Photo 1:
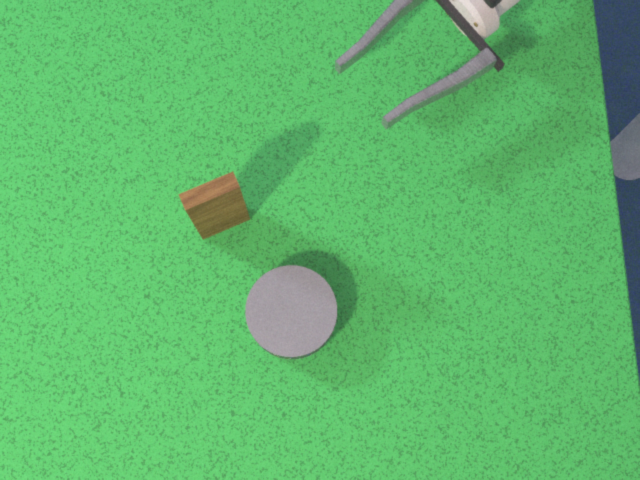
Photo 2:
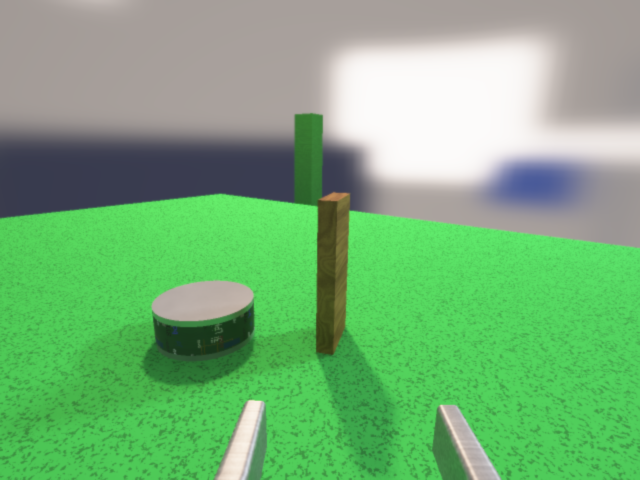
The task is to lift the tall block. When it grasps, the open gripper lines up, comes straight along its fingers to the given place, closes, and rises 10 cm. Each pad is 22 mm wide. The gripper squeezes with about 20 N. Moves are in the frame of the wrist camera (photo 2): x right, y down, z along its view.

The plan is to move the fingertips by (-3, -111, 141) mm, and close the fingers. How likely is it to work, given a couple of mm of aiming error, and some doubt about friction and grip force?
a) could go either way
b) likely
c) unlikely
a
